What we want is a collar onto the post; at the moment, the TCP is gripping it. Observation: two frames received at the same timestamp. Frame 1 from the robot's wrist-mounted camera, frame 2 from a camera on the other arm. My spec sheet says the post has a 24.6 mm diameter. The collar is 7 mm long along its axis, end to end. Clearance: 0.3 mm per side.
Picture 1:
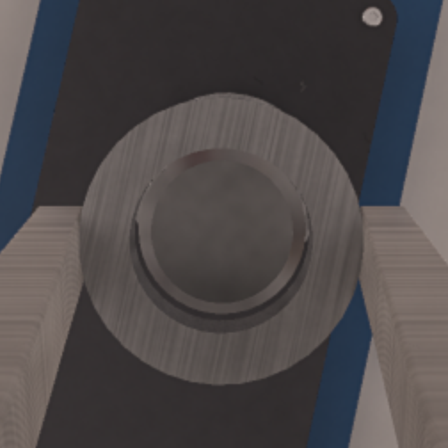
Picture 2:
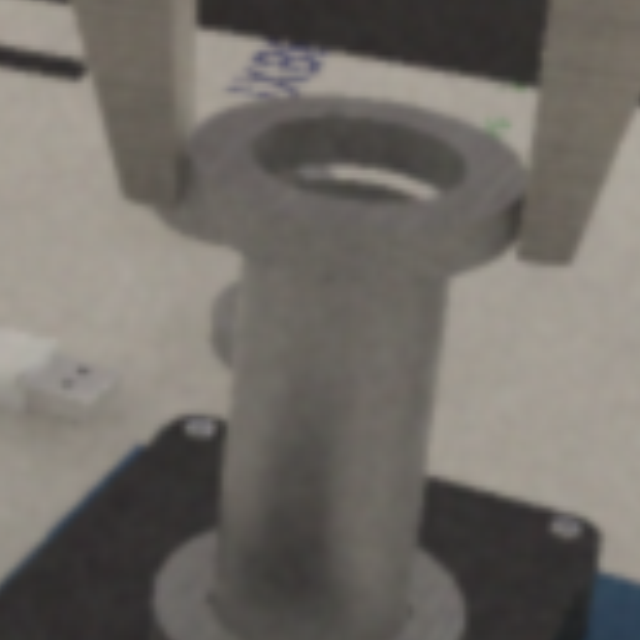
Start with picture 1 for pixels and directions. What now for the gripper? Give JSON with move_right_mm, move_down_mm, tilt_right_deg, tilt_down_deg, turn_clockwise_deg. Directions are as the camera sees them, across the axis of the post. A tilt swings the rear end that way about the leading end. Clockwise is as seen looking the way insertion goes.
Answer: {"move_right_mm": 0.0, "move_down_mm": 0.0, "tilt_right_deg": 0, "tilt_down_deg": 0, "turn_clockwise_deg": 0}
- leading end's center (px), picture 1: [221, 232]
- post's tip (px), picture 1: [222, 231]
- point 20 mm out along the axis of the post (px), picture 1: [219, 258]
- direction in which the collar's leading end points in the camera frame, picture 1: [0.00, 0.04, 1.00]
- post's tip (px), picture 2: [353, 214]
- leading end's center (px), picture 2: [353, 208]
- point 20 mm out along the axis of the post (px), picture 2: [370, 53]
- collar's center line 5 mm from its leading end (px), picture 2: [357, 169]
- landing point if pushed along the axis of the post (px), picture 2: [353, 214]
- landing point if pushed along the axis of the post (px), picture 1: [222, 231]
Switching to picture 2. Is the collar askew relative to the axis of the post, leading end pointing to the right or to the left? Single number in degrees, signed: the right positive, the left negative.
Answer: 0
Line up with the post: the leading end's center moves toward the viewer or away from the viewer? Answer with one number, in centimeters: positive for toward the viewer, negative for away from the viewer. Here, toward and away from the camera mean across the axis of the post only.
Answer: 0.0
